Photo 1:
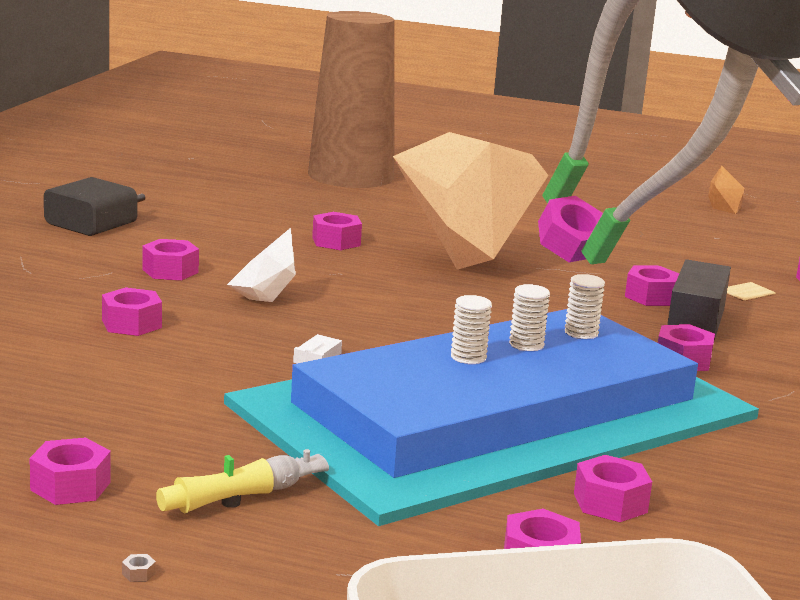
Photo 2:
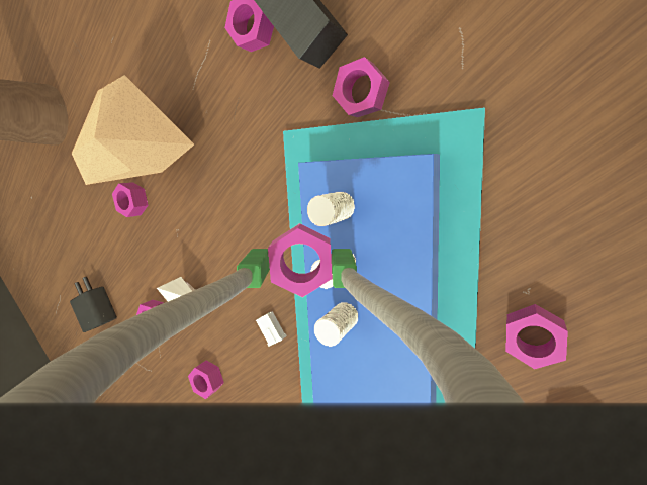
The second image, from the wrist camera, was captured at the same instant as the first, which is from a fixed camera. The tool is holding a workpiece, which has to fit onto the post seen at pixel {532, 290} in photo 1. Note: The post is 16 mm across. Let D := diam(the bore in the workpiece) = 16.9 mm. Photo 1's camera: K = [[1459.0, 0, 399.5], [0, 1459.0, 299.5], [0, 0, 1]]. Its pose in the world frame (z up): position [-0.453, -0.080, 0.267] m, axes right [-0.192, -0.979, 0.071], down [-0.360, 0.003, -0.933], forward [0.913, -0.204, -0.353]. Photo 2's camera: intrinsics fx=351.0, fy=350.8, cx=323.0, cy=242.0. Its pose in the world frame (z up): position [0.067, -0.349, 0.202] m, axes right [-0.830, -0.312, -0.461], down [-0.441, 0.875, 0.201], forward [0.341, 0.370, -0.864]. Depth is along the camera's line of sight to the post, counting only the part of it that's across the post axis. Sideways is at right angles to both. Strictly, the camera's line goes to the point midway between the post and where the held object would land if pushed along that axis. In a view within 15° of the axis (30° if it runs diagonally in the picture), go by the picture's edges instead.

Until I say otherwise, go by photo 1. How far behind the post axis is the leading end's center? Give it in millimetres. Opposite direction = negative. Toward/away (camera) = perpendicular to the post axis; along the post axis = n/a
9

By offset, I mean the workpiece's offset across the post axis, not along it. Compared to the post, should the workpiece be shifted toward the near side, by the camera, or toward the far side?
Toward the near side, 9 mm.

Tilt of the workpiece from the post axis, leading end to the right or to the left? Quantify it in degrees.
18 degrees left

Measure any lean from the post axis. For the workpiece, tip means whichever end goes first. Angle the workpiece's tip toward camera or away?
toward

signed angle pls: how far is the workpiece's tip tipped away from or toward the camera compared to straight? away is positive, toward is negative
+21°

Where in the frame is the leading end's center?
[566, 239]

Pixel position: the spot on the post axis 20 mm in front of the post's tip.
[537, 247]

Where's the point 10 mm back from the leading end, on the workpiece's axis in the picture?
[575, 223]

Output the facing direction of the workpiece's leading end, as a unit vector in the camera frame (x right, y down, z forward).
[-0.32, 0.68, 0.66]

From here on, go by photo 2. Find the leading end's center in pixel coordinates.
[302, 255]

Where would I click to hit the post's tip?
[323, 274]

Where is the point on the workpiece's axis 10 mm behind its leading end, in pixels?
[300, 261]

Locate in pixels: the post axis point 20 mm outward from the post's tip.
[303, 286]

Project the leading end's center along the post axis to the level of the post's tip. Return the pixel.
[324, 245]

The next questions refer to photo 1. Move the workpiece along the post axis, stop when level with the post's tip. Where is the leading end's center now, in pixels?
[560, 286]

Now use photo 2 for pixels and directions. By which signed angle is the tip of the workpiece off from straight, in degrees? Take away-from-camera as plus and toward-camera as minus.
+24°
